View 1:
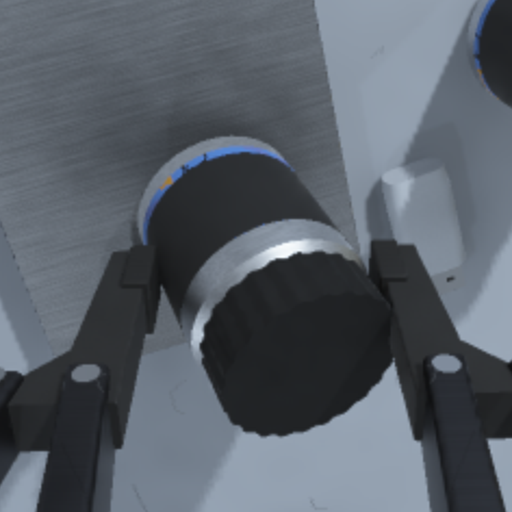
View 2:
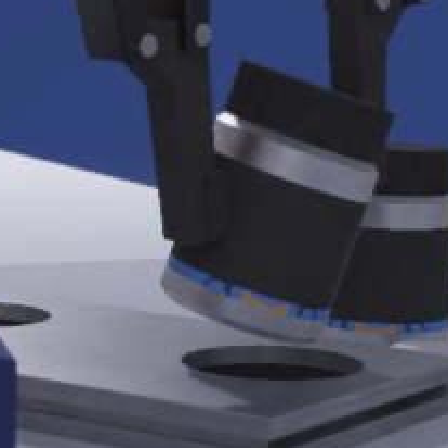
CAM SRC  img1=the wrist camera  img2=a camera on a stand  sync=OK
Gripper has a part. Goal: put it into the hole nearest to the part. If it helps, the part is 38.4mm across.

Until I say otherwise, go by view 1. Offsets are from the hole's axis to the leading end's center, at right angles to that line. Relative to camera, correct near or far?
Far
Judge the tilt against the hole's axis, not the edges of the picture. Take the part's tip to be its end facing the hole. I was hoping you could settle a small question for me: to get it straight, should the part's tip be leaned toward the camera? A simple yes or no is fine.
No
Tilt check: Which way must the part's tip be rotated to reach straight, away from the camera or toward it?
The tip must be rotated 14° away from the camera.
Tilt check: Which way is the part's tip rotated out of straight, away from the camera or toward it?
The tip is rotated 14° toward the camera.
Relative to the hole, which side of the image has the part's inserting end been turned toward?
Left
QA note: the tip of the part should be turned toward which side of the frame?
Right
